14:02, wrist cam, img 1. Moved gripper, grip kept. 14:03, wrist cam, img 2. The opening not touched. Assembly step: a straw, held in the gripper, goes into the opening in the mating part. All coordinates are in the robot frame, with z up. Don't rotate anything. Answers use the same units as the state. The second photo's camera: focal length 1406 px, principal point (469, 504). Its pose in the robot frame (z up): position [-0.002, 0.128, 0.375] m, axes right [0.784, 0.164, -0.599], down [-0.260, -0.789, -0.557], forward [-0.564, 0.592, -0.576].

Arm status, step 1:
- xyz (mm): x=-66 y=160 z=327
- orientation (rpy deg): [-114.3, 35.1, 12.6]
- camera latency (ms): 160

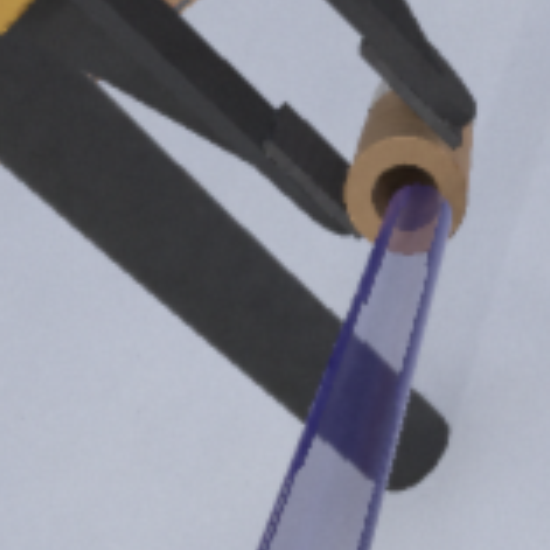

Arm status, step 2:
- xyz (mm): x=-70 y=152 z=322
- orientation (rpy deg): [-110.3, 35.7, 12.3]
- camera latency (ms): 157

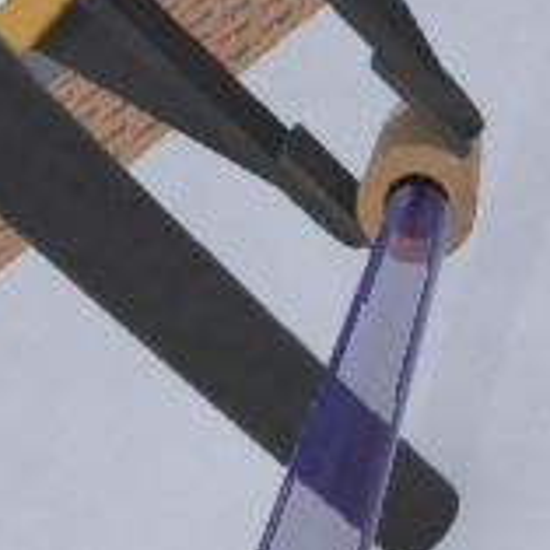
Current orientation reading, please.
[-110.3, 35.7, 12.3]
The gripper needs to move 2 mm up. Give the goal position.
x=-70 y=152 z=324
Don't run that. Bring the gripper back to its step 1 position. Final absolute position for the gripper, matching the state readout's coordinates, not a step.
x=-66 y=160 z=327
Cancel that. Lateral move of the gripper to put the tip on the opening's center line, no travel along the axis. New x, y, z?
x=-72 y=151 z=321
